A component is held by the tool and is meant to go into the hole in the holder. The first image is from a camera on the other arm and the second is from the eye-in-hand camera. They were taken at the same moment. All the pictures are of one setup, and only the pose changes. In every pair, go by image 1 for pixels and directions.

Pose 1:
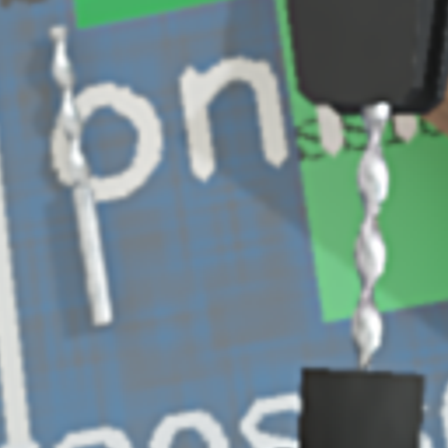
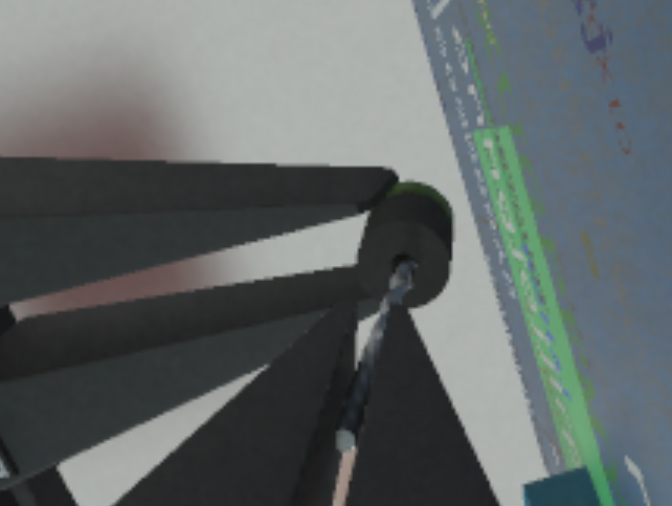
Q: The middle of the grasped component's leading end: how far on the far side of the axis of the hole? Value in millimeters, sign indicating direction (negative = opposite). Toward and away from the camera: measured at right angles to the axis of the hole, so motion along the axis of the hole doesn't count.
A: 1
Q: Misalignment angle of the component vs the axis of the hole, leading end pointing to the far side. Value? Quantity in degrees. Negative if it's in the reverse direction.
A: 5
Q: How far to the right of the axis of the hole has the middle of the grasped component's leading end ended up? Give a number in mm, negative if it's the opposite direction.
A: 0
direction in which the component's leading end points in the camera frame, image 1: [-0.05, 0.99, 0.14]

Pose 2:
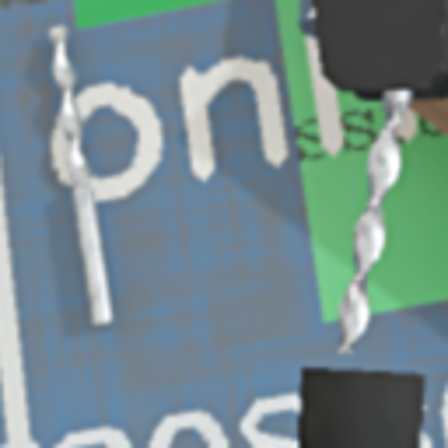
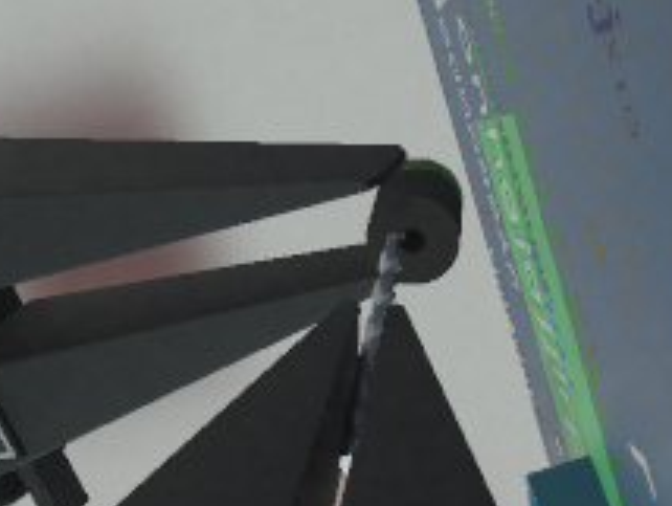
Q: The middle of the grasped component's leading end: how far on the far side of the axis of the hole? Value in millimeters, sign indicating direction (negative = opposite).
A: -2
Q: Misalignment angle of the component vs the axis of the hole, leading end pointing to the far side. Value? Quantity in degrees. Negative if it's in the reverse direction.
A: 6
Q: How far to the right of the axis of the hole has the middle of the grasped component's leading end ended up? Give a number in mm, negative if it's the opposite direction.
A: -3
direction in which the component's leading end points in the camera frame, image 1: [-0.21, 0.97, 0.14]

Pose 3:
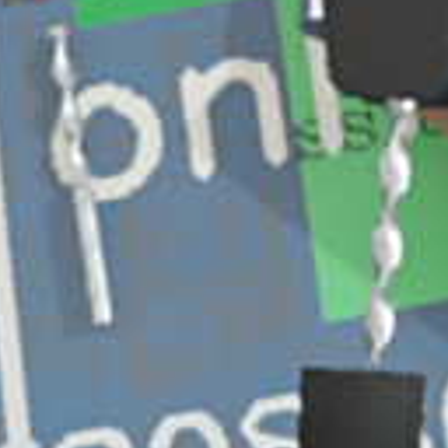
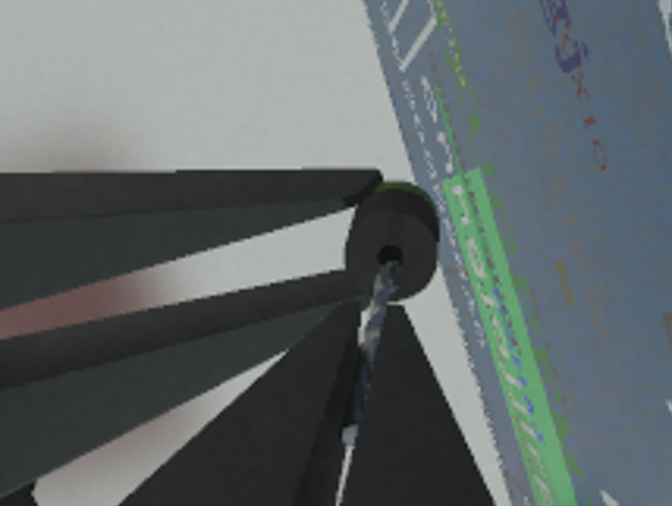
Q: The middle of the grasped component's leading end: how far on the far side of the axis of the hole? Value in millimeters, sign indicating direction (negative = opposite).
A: -1
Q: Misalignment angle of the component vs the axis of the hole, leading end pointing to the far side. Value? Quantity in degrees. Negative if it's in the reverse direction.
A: 3
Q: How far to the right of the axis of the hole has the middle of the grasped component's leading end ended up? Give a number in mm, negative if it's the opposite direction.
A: 1
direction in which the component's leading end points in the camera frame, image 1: [-0.11, 0.99, 0.11]

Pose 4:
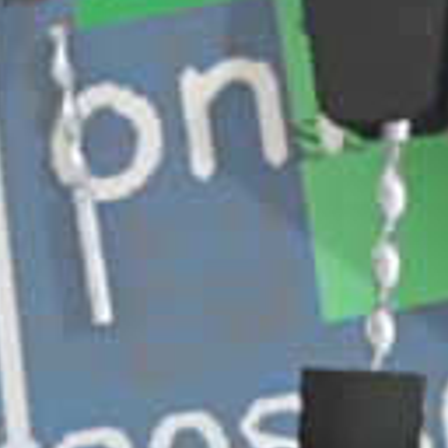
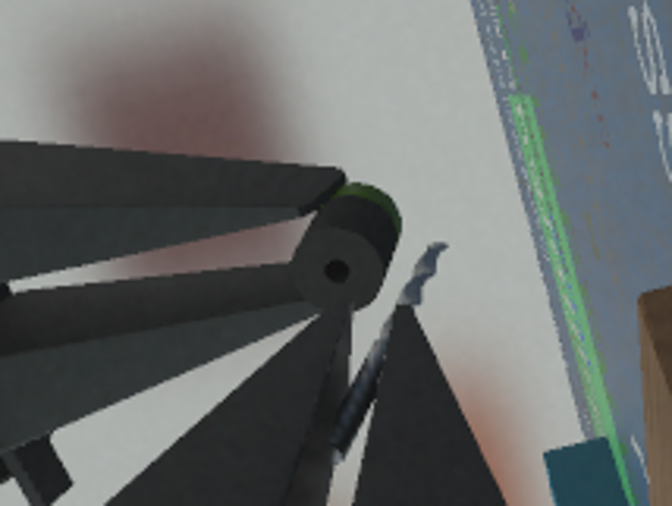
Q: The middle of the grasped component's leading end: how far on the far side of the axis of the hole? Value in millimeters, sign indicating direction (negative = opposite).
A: 18
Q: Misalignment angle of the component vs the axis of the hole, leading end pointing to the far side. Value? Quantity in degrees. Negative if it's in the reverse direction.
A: 8
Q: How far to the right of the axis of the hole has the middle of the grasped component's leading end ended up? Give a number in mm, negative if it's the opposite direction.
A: 2
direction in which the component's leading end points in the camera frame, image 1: [-0.09, 0.98, 0.20]

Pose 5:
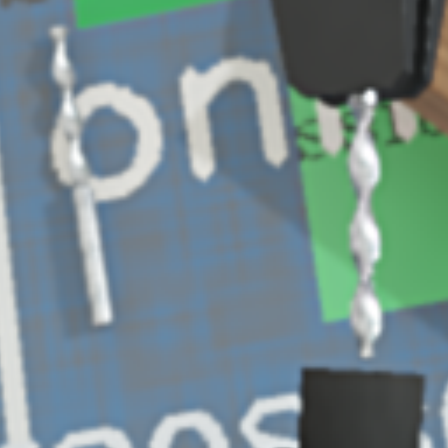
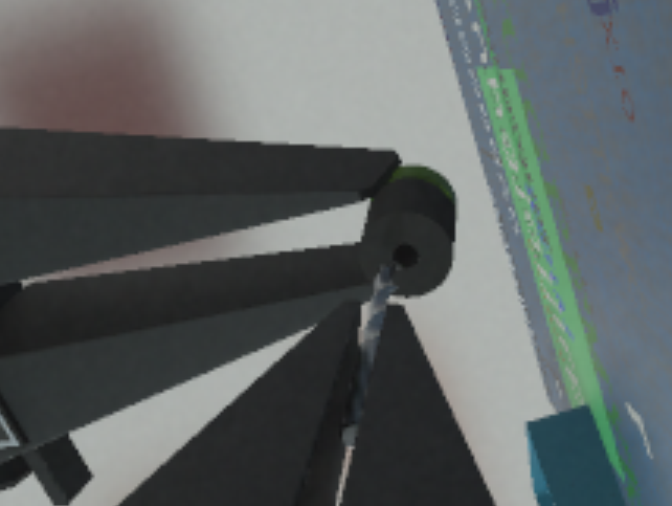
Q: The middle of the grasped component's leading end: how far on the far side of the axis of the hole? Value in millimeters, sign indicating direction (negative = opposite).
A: -3
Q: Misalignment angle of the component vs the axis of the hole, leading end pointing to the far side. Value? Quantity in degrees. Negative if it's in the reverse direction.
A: -2
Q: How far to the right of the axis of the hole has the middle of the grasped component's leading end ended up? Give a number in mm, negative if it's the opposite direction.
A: 0
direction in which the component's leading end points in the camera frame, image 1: [0.01, 1.00, 0.02]
